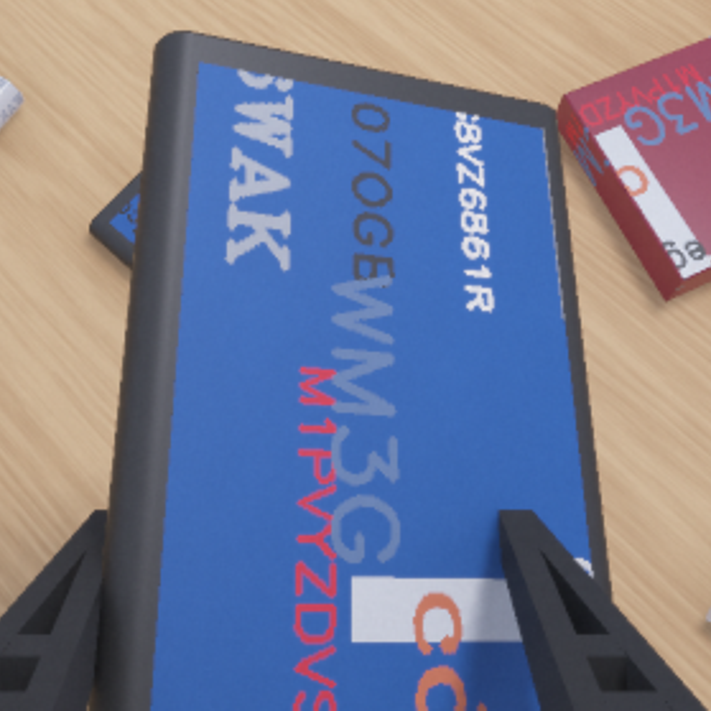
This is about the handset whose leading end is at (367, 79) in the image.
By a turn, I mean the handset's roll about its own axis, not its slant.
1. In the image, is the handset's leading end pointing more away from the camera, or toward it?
away
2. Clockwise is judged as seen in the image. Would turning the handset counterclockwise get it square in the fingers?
yes
